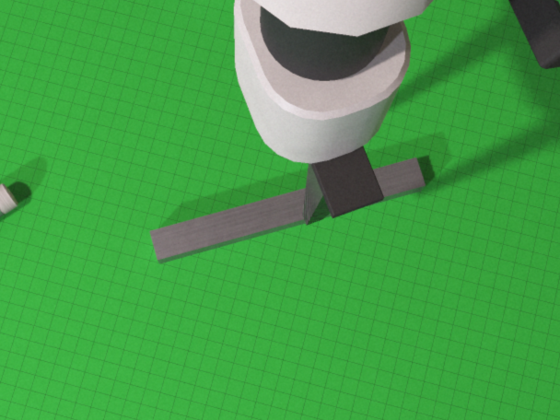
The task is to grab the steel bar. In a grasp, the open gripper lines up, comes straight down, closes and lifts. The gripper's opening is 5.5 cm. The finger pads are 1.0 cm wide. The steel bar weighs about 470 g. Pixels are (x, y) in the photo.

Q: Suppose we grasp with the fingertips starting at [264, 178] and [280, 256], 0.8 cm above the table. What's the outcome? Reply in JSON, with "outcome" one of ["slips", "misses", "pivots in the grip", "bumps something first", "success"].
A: {"outcome": "success"}
